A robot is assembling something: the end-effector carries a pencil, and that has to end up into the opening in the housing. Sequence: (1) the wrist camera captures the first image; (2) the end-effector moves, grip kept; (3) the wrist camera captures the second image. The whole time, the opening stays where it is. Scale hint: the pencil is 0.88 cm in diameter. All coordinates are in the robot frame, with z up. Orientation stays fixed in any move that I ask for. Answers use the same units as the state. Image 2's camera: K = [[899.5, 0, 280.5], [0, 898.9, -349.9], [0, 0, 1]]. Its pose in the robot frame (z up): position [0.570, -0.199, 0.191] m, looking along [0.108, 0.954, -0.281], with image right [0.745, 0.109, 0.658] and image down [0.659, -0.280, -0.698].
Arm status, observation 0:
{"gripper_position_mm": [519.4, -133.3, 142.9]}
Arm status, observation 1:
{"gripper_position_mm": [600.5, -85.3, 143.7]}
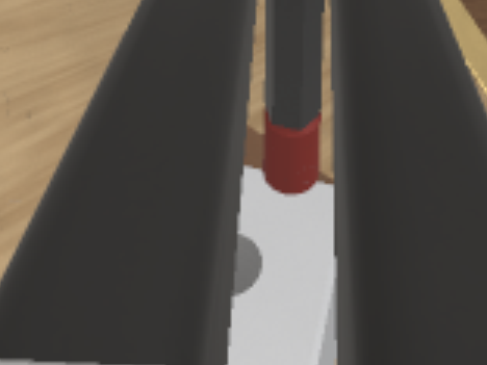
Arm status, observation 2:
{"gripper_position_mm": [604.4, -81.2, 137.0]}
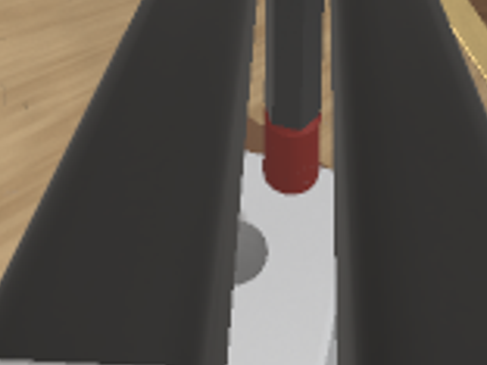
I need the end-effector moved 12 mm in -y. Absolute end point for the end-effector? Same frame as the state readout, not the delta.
[604.4, -93.2, 137.0]
